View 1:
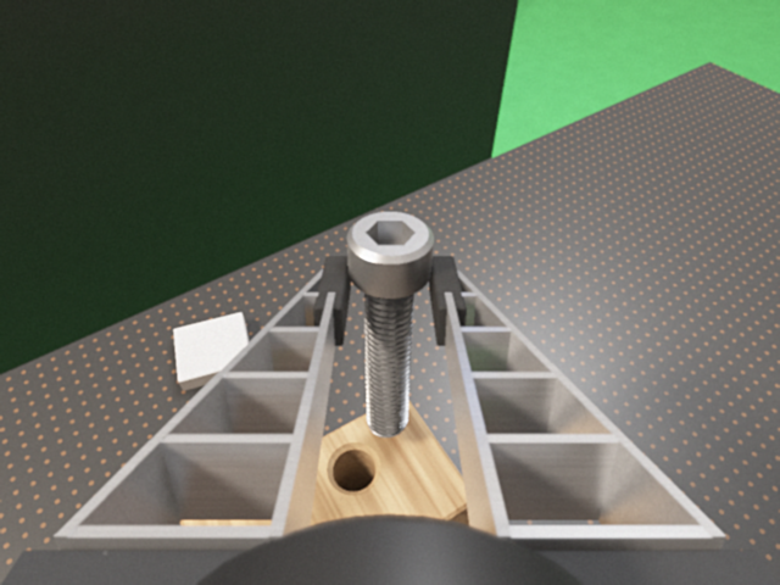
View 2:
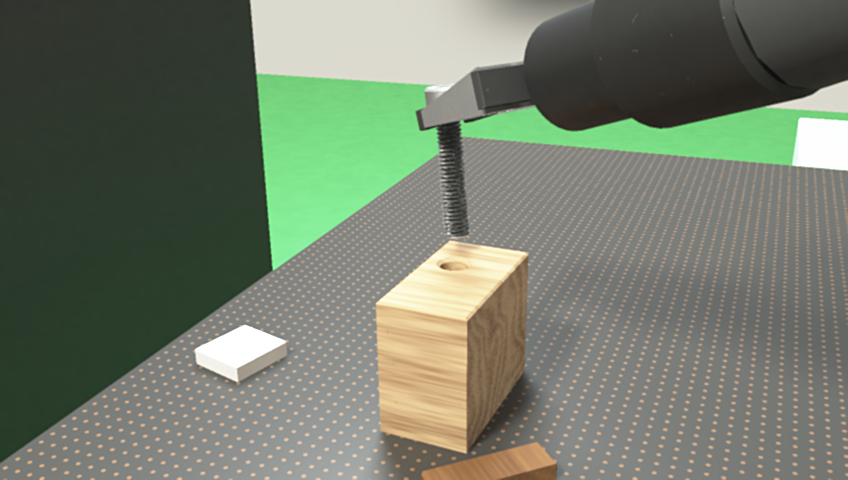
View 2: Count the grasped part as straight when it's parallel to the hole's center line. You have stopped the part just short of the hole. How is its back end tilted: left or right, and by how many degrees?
Left, 4°
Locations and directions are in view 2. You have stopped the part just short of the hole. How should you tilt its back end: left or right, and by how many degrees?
Right, 4°
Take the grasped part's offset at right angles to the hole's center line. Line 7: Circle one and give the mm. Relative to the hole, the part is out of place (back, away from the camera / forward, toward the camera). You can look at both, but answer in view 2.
Back, away from the camera, 19.1 mm
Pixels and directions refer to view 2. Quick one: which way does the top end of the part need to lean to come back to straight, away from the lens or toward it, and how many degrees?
Toward the lens, 8°
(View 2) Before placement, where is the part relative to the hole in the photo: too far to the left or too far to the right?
It's too far to the right.
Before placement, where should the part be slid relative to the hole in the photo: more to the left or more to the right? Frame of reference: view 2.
It should be slid more to the left.
